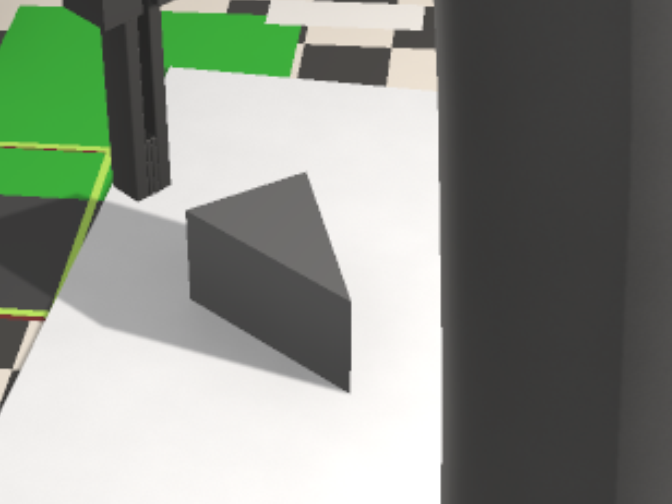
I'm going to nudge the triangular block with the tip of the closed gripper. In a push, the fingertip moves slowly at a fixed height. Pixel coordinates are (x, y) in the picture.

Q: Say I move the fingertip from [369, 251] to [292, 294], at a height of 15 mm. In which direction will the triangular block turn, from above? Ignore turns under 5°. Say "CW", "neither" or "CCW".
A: CW

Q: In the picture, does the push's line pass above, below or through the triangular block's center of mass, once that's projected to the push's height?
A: Below it

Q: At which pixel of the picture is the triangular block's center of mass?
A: [280, 271]

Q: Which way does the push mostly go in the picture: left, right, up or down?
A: left
